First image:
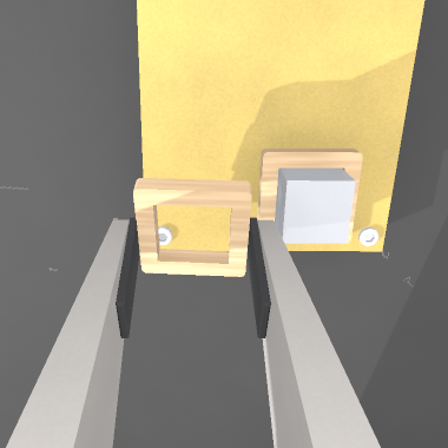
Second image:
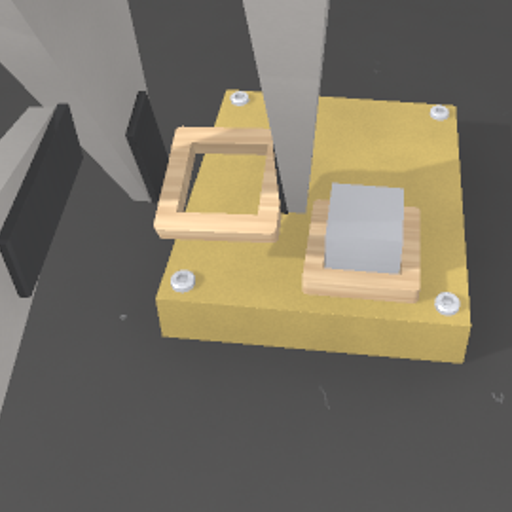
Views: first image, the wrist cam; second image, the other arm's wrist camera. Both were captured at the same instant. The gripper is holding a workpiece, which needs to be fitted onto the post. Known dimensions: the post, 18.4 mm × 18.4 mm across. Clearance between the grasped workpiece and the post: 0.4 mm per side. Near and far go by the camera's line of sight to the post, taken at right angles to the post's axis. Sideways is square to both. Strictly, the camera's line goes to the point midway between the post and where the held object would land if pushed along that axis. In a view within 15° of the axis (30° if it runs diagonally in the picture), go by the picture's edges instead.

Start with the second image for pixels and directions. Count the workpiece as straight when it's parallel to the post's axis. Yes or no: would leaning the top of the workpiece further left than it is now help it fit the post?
no
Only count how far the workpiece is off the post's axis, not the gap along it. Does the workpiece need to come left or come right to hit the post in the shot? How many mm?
Right, 34.0 mm
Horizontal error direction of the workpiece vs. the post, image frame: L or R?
L
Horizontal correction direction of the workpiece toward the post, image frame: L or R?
R
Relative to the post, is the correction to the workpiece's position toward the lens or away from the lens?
Toward the lens
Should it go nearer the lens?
Yes
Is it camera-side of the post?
No.
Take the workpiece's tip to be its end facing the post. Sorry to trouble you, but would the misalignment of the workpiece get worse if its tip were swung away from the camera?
Yes
